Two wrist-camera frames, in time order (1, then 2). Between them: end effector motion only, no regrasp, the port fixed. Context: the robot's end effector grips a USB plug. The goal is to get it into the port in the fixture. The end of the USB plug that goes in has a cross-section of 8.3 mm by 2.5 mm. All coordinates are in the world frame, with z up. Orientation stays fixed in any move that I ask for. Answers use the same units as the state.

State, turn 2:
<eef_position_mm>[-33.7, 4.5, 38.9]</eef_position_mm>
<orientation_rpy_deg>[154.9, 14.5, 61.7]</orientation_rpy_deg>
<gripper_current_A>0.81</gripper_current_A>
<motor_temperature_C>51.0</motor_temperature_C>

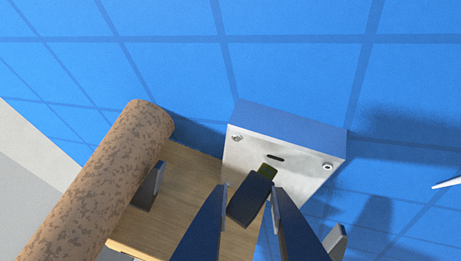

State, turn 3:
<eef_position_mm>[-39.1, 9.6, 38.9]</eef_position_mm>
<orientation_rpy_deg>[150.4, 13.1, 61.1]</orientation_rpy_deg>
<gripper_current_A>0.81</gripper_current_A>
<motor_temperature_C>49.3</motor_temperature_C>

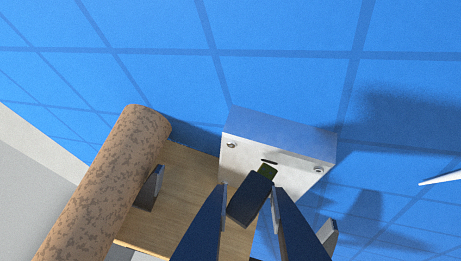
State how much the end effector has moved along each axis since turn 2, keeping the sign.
[-5.4, 5.1, 0.0]

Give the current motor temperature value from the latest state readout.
49.3 C

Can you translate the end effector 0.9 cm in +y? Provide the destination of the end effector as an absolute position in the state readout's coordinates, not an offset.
[-39.1, 18.6, 38.9]
